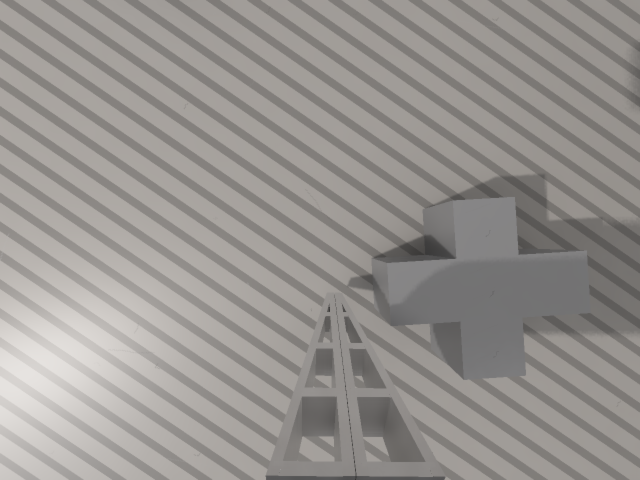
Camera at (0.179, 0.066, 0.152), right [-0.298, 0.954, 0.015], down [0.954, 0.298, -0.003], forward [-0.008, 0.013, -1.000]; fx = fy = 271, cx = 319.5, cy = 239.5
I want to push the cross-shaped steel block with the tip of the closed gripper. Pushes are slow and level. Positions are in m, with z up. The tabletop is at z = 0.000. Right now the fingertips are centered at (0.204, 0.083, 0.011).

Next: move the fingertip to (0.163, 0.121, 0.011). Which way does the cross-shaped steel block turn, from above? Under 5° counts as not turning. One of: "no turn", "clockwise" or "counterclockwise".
clockwise

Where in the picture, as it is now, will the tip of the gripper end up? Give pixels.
(427, 242)

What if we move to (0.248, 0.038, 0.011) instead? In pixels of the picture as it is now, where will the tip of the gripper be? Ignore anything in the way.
(225, 352)
